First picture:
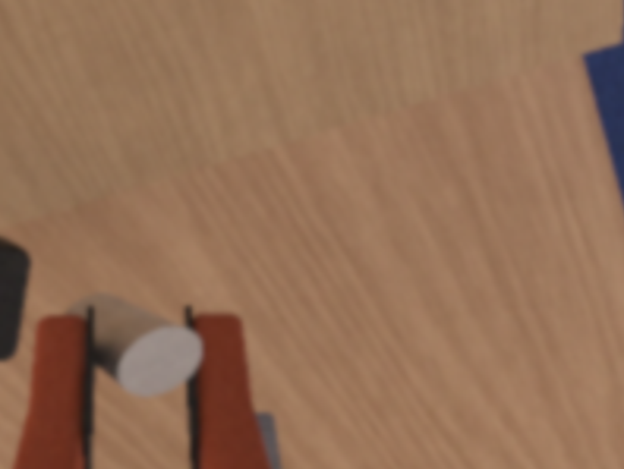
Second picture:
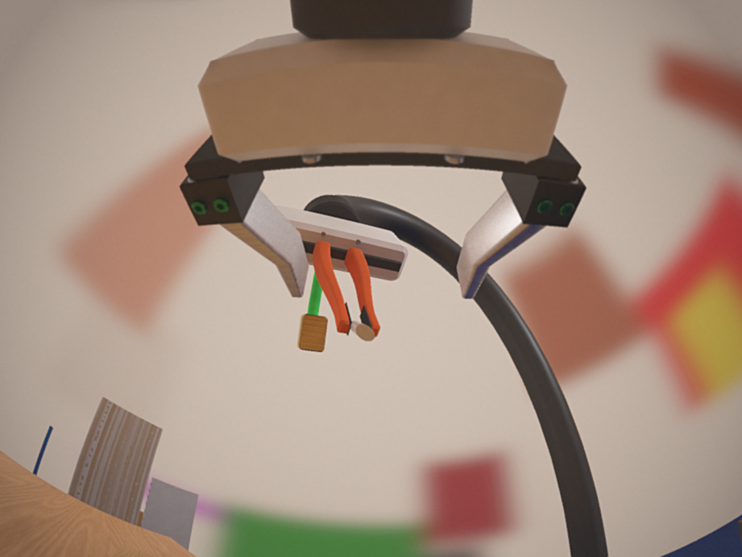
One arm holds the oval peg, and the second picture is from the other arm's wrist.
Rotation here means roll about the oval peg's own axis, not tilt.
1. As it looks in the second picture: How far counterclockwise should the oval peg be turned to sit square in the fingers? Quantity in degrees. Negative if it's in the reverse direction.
27
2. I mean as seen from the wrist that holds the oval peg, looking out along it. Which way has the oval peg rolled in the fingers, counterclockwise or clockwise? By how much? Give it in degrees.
27° counterclockwise
